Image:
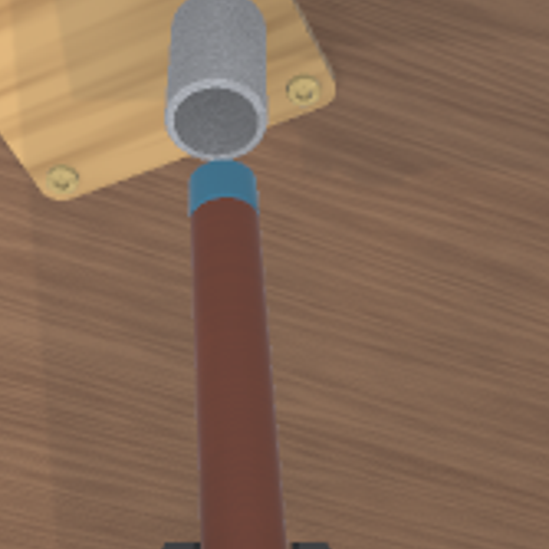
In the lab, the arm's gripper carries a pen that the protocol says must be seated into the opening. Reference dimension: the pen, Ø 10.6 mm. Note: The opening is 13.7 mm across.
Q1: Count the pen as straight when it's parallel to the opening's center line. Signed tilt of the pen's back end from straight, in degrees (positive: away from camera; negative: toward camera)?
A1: +4°

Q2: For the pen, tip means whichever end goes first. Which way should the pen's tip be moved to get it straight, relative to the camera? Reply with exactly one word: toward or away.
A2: away

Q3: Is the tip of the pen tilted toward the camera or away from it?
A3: toward

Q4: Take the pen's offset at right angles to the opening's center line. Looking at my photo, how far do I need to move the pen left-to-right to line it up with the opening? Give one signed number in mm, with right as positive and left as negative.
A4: -1 mm

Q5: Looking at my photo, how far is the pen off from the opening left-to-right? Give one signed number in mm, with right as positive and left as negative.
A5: +1 mm

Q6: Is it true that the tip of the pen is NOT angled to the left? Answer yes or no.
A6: no

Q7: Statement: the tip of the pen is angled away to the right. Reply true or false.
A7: false

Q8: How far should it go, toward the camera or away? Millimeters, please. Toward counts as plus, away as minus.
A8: +4 mm
